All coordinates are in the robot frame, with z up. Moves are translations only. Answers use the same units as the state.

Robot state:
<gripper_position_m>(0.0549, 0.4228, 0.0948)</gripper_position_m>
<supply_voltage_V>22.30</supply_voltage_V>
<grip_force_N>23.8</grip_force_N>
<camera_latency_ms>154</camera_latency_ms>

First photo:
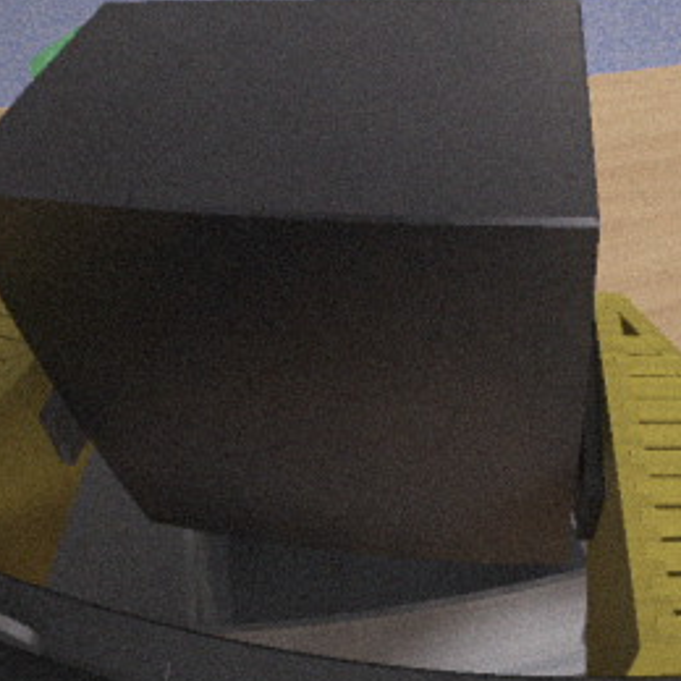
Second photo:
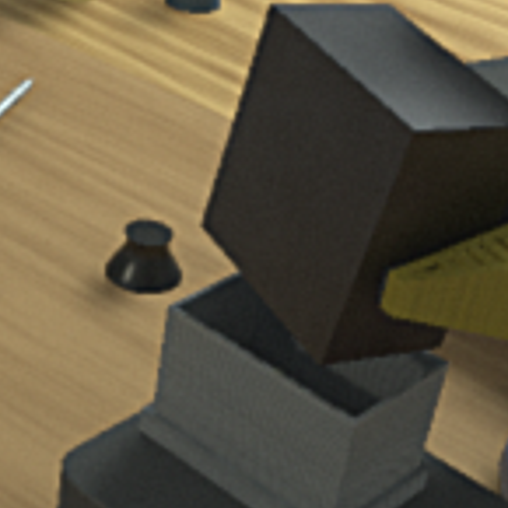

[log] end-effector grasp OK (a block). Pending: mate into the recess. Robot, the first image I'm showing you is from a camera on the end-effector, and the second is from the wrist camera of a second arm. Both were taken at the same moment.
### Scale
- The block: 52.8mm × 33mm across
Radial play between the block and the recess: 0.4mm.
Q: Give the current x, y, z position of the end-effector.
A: (0.0549, 0.4228, 0.0948)
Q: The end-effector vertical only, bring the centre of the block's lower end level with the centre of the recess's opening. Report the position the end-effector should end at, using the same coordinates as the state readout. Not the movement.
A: (0.0549, 0.4228, 0.0808)
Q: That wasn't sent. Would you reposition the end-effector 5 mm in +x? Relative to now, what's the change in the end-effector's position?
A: (0.0050, 0.0000, 0.0000)
